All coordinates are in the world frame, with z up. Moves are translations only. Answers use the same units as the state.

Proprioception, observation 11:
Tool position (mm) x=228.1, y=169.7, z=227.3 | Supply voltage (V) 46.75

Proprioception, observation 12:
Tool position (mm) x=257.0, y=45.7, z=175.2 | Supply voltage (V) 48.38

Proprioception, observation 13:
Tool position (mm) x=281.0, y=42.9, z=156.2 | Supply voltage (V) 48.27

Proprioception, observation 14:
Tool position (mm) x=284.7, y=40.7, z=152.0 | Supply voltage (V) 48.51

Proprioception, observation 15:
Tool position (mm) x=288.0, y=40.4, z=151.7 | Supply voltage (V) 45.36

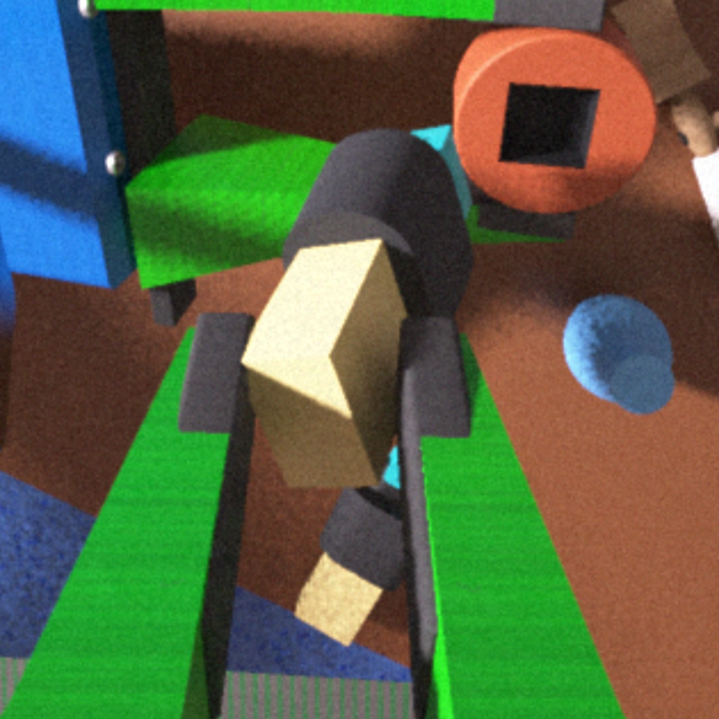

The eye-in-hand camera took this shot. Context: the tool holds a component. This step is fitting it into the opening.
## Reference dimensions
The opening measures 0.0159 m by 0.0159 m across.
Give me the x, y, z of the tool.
x=288.0, y=40.4, z=151.7
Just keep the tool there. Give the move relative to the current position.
x=0.0, y=0.0, z=0.0
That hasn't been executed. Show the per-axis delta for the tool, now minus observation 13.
x=7.0, y=-2.5, z=-4.5
